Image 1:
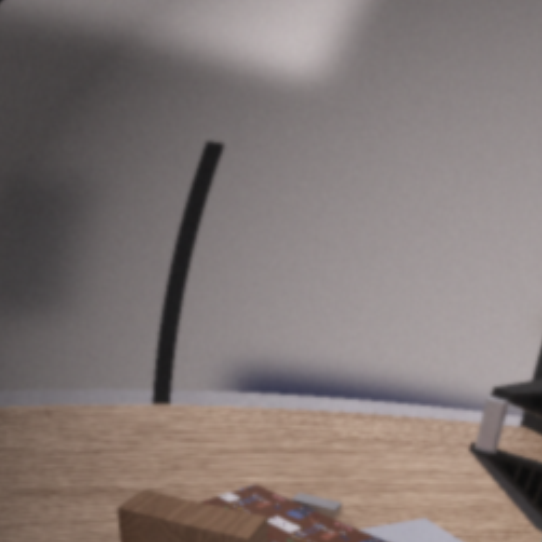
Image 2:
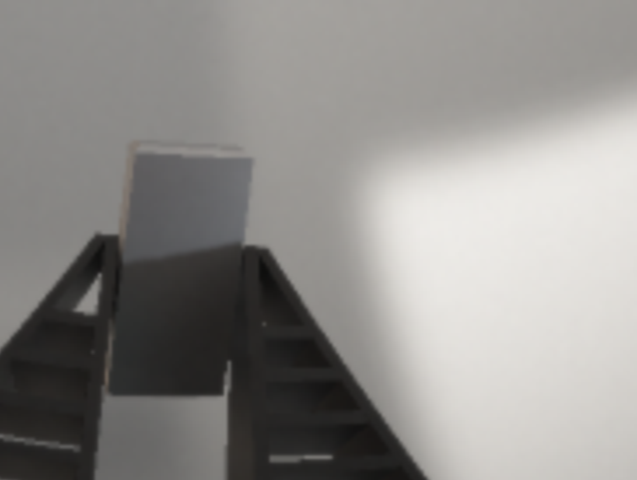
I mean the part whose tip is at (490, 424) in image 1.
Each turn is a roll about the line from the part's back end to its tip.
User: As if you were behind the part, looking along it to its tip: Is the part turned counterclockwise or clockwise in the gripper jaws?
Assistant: clockwise

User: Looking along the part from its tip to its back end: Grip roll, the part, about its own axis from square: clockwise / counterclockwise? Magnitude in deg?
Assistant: counterclockwise, 8 degrees
